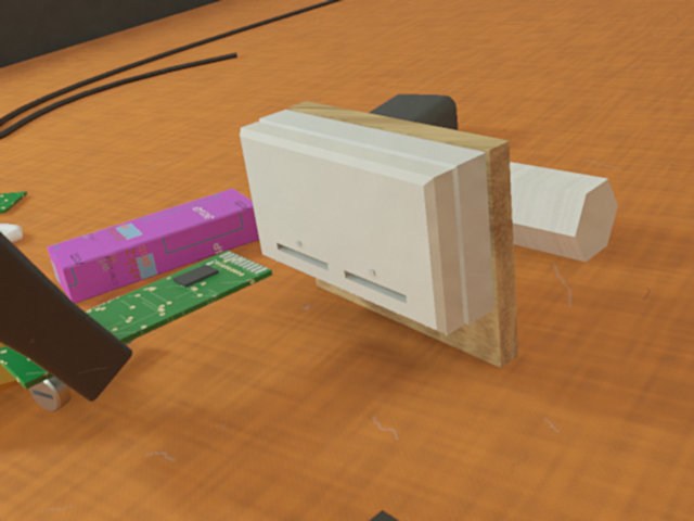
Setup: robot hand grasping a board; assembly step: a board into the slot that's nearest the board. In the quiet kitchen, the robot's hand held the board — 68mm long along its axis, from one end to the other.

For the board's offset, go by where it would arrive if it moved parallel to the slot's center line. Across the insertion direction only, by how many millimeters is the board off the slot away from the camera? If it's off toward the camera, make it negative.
+7.8 mm

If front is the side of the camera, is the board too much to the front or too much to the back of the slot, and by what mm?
Too much to the back, 7.8 mm.

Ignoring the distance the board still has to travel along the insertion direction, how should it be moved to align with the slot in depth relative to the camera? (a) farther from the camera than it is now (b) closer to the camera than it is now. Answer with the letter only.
b

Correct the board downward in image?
Yes
